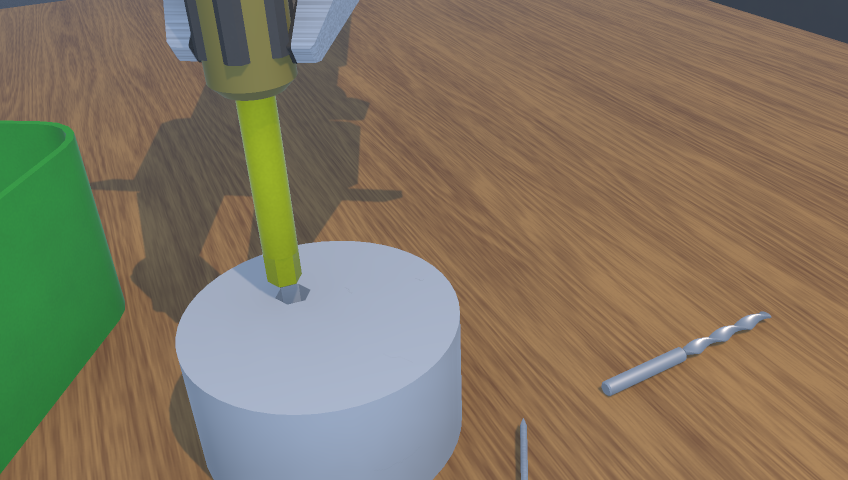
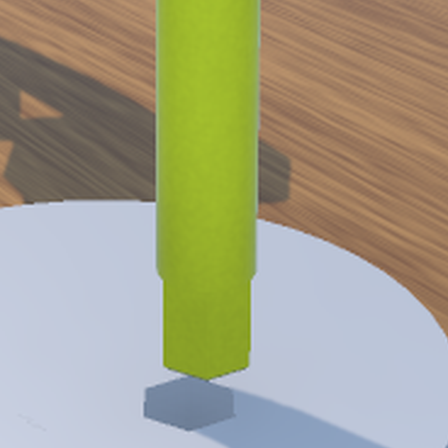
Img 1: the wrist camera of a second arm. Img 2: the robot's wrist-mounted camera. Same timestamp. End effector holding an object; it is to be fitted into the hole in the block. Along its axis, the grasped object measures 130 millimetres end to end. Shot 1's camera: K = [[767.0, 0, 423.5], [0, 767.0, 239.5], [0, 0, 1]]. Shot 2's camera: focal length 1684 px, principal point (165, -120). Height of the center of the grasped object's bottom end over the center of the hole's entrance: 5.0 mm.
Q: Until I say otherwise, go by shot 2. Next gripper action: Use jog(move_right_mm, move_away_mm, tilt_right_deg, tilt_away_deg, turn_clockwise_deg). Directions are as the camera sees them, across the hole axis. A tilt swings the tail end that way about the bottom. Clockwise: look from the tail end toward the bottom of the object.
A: jog(-1.7, 0.0, 0, 0, 0)
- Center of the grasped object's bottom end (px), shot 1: (285, 279)
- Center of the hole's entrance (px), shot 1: (293, 293)
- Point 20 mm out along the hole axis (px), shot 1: (283, 234)
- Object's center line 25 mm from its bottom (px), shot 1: (272, 202)
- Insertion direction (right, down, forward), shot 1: [0.04, 0.85, 0.52]
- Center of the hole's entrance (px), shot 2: (188, 402)
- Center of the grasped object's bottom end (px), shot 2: (205, 358)
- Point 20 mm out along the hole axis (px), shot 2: (189, 221)
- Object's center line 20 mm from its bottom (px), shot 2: (207, 174)
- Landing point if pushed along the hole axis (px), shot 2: (205, 402)
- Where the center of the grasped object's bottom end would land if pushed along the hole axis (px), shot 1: (287, 293)
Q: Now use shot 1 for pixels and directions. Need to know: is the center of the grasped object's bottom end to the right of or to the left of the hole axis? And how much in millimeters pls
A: Left, 1.5 mm
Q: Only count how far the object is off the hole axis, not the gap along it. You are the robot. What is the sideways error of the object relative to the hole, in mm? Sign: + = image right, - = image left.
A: -1.5 mm
